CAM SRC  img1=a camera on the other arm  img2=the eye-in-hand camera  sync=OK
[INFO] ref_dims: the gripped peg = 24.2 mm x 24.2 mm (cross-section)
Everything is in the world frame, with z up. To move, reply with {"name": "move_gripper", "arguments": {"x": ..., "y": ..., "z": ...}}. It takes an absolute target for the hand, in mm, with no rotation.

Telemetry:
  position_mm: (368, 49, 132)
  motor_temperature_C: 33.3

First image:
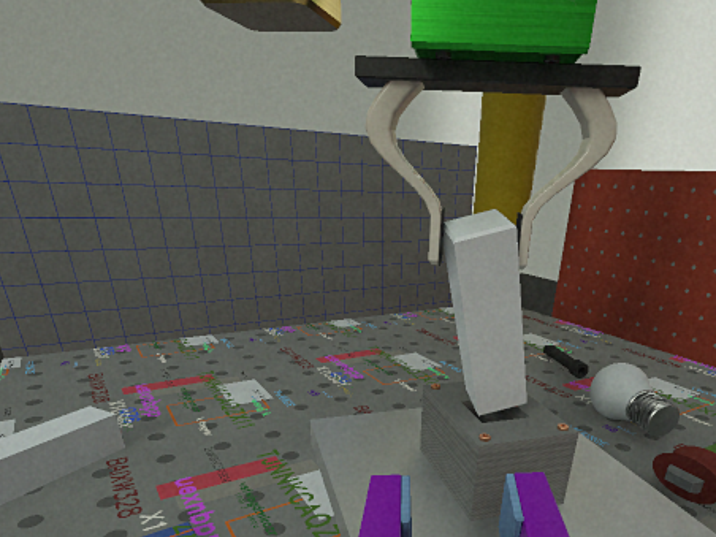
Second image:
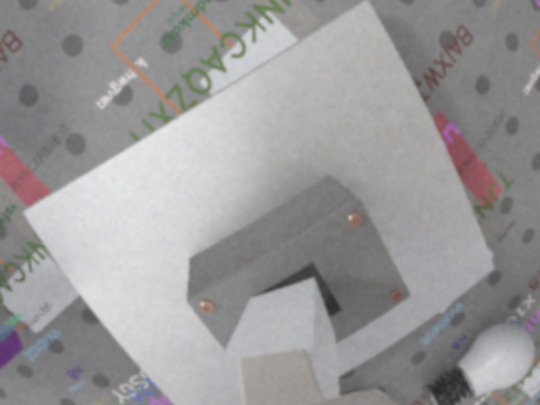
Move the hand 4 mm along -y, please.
{"name": "move_gripper", "arguments": {"x": 368, "y": 45, "z": 132}}
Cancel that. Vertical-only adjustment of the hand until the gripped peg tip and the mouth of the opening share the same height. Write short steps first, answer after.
Now at (368, 49, 132)
Move by (0, 0, -8)
x: 368 + 0 = 368
y: 49 + 0 = 49
z: 132 - 8 = 124
Final answer: {"name": "move_gripper", "arguments": {"x": 368, "y": 49, "z": 124}}
